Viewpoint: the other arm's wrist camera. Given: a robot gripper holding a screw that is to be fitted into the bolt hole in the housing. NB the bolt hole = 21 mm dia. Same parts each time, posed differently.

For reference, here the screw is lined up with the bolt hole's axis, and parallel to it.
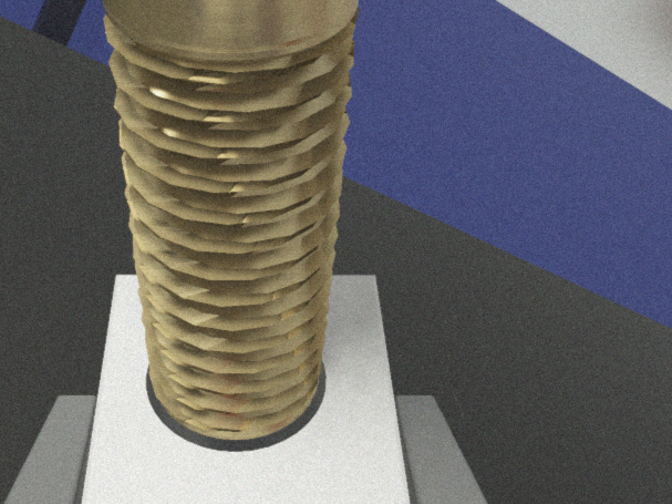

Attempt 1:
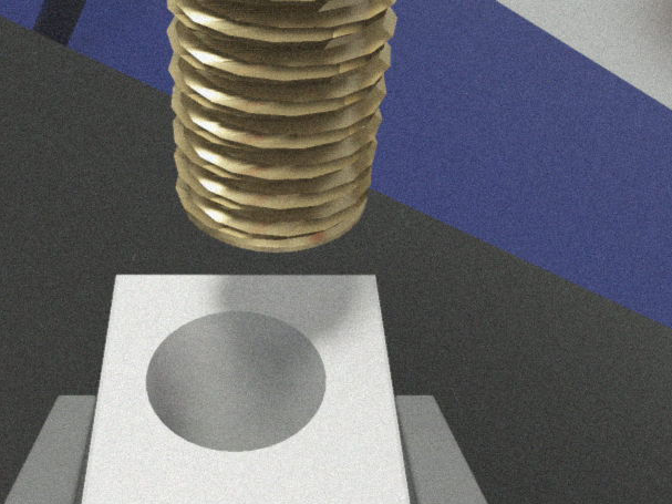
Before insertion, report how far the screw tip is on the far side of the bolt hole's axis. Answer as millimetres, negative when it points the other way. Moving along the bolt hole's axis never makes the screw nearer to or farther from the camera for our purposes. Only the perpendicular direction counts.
6.9
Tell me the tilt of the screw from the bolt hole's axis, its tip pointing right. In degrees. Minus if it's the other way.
-1
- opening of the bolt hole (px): x=236, y=376
